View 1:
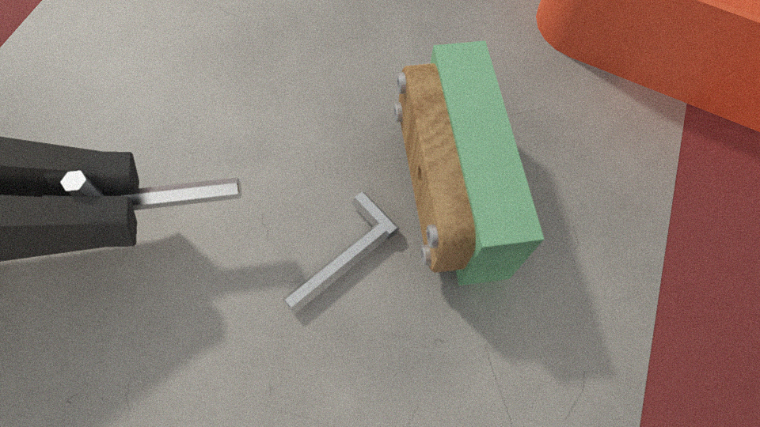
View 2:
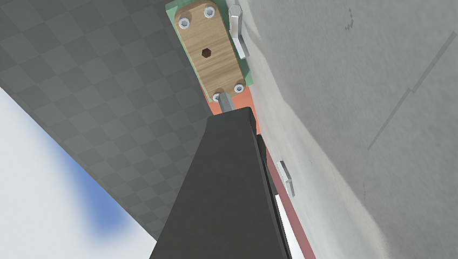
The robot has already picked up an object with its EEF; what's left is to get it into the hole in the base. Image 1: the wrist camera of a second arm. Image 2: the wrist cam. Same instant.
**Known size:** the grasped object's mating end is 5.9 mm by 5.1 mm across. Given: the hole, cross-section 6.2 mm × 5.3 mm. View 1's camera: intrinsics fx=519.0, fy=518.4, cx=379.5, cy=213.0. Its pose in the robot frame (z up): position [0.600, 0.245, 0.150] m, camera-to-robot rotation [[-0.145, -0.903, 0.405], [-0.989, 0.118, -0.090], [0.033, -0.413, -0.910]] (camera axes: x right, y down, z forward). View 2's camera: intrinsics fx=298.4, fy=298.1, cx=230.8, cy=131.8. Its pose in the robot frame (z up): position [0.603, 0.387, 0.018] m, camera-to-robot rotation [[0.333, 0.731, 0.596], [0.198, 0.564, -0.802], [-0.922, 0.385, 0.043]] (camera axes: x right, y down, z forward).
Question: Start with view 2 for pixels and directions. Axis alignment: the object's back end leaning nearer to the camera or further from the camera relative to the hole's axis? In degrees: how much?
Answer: 0 degrees

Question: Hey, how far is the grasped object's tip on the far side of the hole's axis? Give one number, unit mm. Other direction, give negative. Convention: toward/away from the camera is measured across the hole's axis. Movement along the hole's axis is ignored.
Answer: 2.5

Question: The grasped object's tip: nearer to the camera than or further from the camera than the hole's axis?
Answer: further
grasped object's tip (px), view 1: (240, 187)
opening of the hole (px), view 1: (419, 175)
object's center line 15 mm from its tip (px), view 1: (184, 194)
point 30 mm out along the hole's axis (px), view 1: (314, 187)
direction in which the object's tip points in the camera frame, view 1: [0.99, -0.12, 0.09]
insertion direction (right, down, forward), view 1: [0.99, -0.12, 0.09]
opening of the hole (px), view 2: (206, 53)
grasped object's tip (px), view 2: (223, 97)
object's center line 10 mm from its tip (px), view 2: (227, 108)
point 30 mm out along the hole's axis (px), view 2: (214, 74)
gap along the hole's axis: 50.3 mm
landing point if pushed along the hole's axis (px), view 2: (208, 56)
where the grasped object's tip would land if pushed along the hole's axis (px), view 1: (418, 167)

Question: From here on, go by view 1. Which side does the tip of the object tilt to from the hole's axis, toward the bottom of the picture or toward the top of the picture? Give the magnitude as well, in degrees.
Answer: 0 degrees
